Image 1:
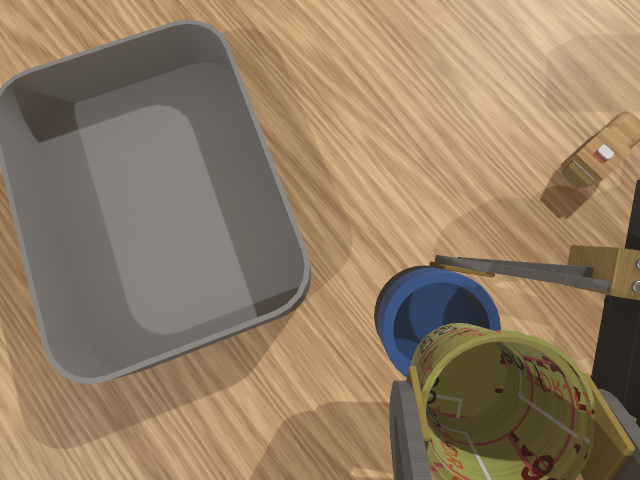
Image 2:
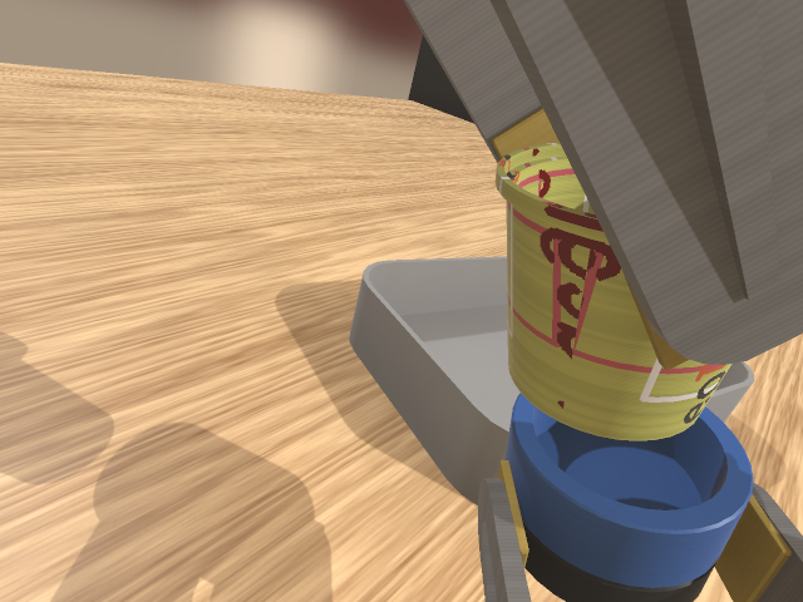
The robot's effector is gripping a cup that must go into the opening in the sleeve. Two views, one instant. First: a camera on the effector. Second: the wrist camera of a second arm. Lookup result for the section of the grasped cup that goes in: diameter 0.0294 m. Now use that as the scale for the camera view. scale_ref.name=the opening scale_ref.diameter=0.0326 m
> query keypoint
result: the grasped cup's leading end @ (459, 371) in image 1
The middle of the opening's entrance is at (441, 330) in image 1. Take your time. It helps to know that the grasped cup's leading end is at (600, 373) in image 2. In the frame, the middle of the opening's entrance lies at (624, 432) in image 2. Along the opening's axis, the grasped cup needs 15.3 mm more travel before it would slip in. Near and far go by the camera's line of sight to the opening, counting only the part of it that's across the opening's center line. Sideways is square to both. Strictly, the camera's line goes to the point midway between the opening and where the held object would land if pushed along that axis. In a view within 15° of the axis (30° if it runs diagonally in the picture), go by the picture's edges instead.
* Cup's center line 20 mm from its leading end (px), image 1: (484, 398)
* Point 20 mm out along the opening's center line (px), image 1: (461, 347)
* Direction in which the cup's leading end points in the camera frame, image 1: [0.02, -0.02, 1.00]
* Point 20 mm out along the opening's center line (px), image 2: (653, 341)
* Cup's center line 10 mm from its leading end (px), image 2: (614, 321)
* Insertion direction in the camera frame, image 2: [-0.01, 0.87, 0.50]
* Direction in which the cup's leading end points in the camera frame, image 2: [-0.01, 0.87, 0.50]
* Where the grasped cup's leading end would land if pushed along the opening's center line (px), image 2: (582, 442)
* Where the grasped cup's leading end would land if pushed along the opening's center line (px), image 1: (444, 355)
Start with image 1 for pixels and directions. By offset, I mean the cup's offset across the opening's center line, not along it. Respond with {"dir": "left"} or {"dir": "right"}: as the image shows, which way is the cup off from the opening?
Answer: {"dir": "right"}
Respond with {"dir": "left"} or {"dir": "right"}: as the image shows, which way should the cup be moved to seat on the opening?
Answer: {"dir": "left"}
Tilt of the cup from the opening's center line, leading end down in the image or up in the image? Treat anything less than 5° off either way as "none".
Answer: none
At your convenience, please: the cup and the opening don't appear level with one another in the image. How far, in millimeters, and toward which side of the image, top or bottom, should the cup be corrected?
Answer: Toward the top, 8.7 mm
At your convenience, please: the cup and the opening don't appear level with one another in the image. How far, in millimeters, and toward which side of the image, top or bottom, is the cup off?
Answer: Toward the bottom, 8.7 mm
